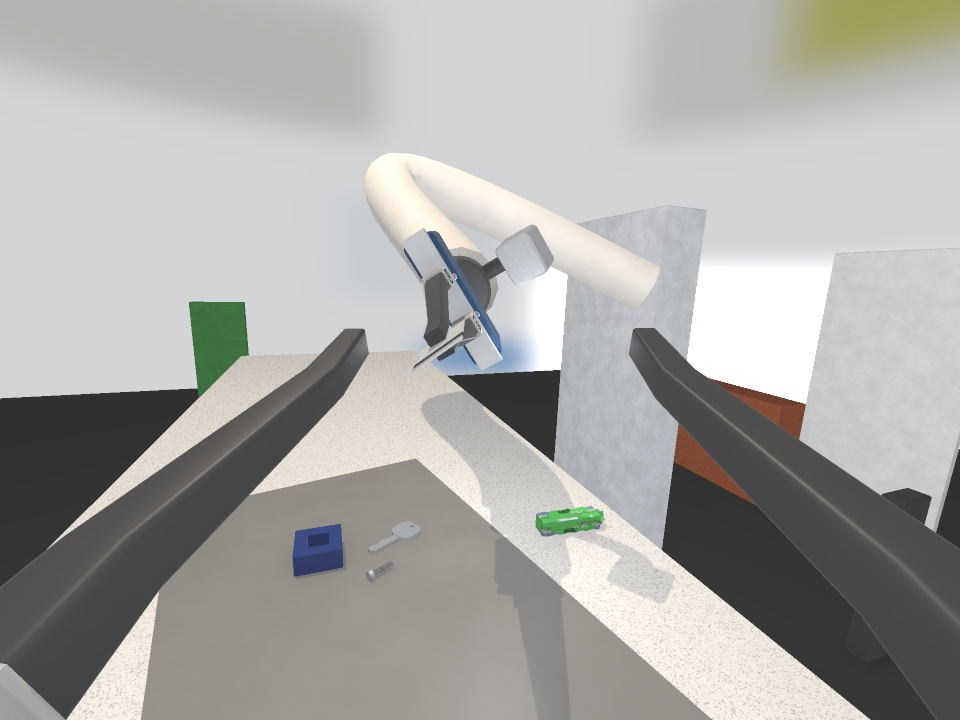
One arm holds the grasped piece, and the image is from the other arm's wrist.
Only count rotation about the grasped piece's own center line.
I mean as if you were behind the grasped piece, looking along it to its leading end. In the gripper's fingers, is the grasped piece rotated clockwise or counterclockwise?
clockwise

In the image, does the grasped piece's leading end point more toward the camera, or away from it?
toward
